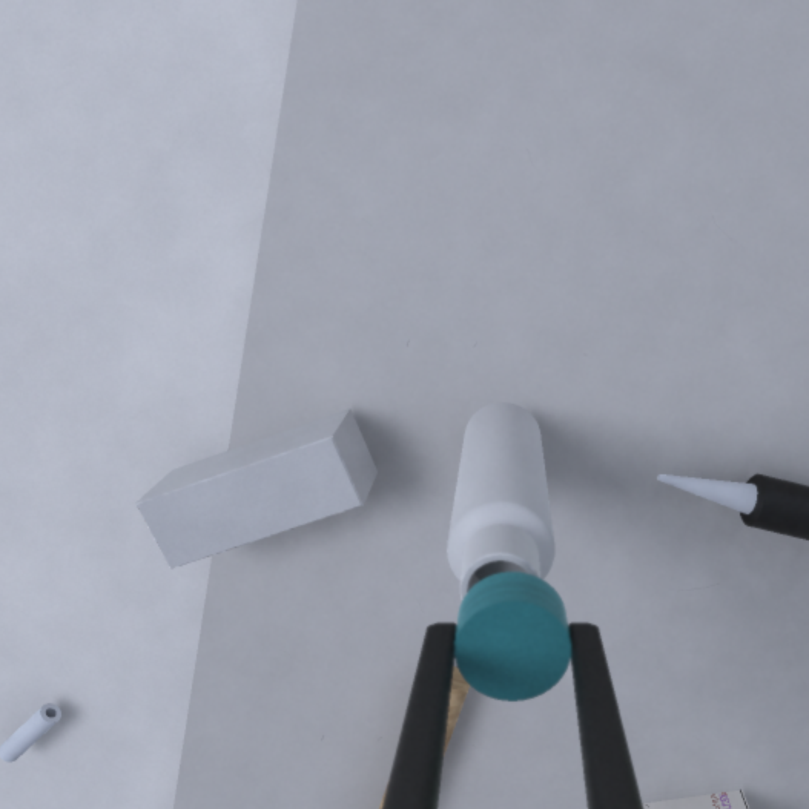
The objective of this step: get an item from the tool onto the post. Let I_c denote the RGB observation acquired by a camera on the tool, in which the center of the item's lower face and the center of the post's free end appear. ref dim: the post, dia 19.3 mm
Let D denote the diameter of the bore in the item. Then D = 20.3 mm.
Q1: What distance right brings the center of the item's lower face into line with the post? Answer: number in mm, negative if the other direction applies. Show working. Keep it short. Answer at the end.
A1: Leading end at (512, 619), post at (500, 590)
Gap along the axis ≈ 11.0 mm
Pushed straight on, it lands at (511, 593)
Its miss has a component of 11.3 px right
Scale that way ≈ 4.26 px/mm
Offset = 11.3 / 4.26 = 2.7 mm
So: -2.7
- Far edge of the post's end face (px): (500, 626)
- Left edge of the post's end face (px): (459, 590)
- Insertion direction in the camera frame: [-0.01, -0.29, 0.96]
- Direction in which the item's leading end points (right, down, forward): [-0.02, -0.30, 0.95]
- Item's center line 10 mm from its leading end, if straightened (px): (512, 646)
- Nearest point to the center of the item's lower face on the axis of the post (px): (500, 616)
